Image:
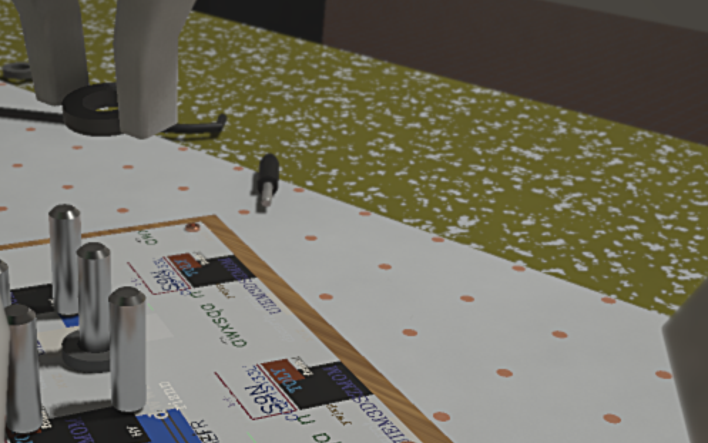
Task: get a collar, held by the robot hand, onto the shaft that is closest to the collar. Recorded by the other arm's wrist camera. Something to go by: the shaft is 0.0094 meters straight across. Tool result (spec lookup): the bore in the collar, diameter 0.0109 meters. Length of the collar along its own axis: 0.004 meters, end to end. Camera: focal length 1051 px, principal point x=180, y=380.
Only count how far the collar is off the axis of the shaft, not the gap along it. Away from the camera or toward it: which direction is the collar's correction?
Away from the camera.
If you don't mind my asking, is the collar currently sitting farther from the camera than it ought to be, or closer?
closer
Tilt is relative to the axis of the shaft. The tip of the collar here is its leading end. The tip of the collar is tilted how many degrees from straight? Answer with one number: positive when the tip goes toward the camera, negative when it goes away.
-6.4°
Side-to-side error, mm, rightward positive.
-4 mm
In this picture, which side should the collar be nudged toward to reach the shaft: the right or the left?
It should be nudged toward the right.
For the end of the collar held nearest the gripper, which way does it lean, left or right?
left
